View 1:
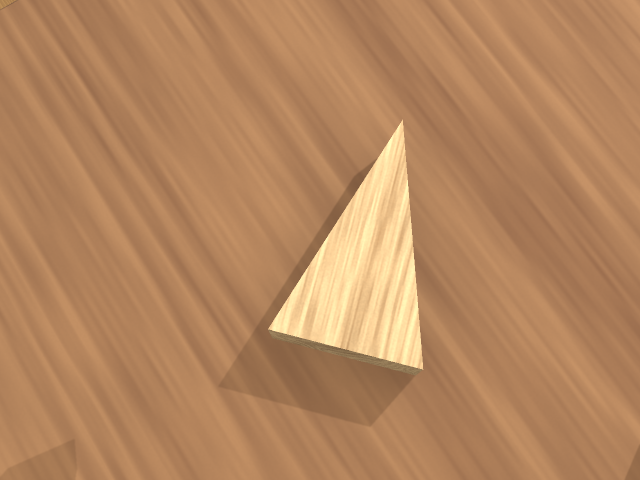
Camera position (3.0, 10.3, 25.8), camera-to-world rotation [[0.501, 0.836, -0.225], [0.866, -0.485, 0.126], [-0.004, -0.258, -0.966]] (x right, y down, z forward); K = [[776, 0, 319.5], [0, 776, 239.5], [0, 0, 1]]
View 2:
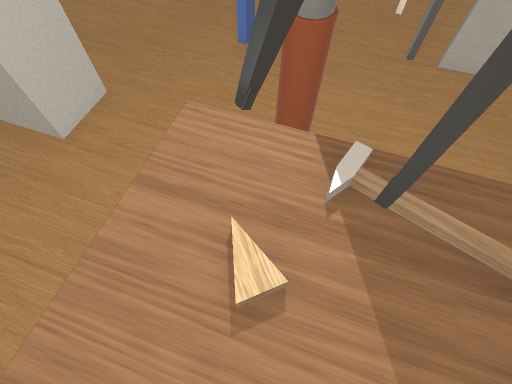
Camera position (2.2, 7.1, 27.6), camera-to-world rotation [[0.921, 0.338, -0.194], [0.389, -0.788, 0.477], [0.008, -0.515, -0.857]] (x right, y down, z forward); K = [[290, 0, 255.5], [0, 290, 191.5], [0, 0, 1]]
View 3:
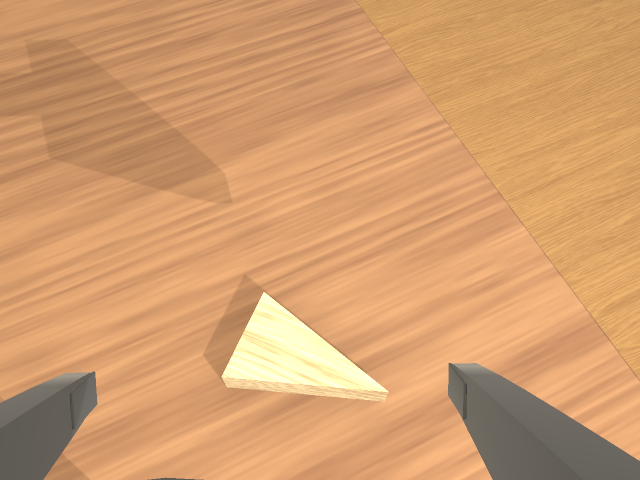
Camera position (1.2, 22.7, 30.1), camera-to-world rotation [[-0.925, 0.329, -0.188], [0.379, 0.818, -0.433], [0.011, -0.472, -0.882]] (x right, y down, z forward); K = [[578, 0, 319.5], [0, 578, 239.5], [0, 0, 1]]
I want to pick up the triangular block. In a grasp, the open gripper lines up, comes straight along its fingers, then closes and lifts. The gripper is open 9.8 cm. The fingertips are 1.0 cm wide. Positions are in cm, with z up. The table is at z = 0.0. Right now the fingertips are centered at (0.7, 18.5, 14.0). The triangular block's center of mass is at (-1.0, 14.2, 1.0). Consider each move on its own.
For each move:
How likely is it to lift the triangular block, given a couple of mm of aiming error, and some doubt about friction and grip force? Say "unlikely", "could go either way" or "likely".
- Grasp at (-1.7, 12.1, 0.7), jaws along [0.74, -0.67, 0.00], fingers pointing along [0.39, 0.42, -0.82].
could go either way
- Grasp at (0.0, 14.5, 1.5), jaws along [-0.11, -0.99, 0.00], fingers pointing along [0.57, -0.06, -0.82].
likely
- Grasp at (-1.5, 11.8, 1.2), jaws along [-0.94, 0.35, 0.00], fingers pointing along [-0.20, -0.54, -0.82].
unlikely
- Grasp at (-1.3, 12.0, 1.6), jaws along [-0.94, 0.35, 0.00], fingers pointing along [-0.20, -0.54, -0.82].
unlikely
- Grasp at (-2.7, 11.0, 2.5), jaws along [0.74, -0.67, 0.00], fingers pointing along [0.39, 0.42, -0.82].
unlikely
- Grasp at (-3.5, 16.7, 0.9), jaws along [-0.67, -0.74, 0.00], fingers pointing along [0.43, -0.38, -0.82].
likely
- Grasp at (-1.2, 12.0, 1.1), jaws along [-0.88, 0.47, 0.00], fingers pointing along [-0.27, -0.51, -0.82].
unlikely
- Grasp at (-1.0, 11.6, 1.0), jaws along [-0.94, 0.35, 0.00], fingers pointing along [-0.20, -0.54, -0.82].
unlikely
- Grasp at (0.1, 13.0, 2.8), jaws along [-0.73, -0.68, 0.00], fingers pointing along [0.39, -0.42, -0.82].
unlikely
